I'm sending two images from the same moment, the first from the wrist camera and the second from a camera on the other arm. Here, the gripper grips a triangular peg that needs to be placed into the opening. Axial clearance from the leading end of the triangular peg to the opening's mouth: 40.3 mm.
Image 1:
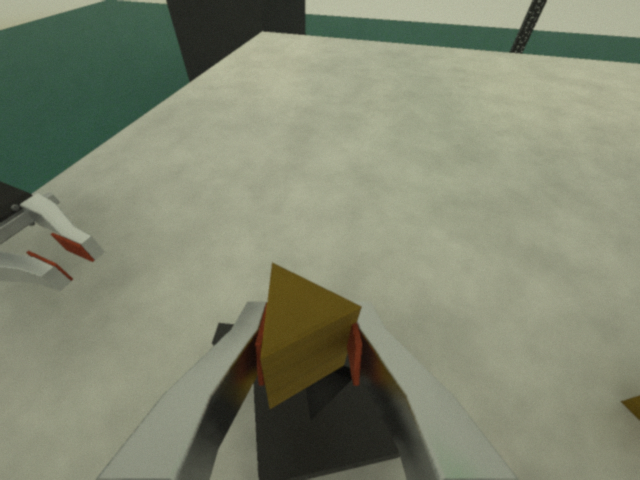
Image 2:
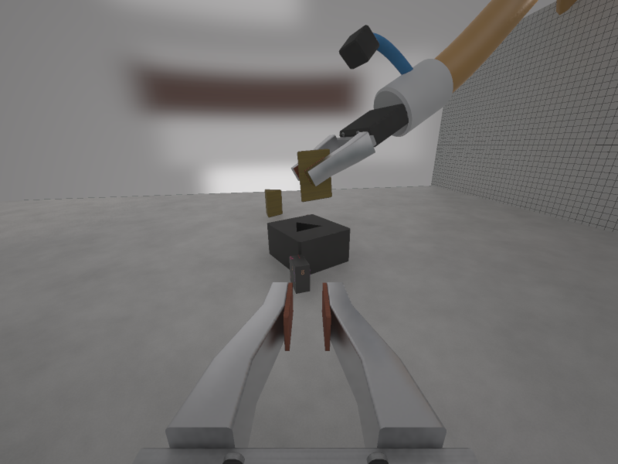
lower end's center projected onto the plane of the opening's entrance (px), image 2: (313, 229)
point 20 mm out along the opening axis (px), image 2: (304, 212)
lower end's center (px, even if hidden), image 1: (297, 365)
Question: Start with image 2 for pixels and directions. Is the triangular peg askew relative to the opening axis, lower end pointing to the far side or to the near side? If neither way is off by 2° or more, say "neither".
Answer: neither
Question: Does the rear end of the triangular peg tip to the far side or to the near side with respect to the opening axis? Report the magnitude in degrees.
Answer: 1.1° to the far side
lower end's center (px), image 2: (313, 198)
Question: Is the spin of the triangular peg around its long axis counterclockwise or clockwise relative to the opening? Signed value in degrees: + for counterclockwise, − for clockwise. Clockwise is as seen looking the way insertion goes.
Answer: -10.5
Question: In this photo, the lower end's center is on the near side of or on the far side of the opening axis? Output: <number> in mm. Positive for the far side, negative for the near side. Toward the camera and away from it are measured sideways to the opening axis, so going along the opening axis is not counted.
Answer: -11.5
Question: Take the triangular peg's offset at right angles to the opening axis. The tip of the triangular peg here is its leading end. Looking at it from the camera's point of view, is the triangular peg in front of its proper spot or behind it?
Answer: front
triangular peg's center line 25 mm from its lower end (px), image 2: (311, 178)
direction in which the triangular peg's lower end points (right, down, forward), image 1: [-0.04, 0.70, 0.71]
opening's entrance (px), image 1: (323, 378)
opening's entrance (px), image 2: (305, 226)
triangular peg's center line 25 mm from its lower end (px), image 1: (297, 342)
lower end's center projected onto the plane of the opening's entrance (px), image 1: (299, 388)
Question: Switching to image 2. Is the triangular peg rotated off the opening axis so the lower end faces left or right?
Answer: right
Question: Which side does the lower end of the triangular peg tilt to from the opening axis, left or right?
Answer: right
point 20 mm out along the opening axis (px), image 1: (324, 367)
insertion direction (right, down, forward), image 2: [0.01, 0.94, 0.34]
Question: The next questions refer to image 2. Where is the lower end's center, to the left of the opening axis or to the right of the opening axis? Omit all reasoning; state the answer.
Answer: right
